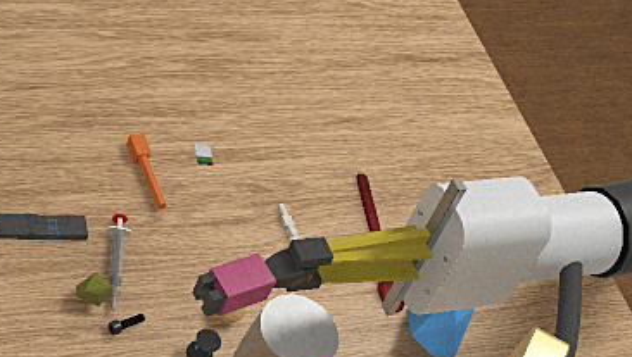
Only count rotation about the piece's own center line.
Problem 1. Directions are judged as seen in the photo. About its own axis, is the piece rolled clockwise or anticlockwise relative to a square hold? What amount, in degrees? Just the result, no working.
5° clockwise
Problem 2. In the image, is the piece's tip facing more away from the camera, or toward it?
Toward
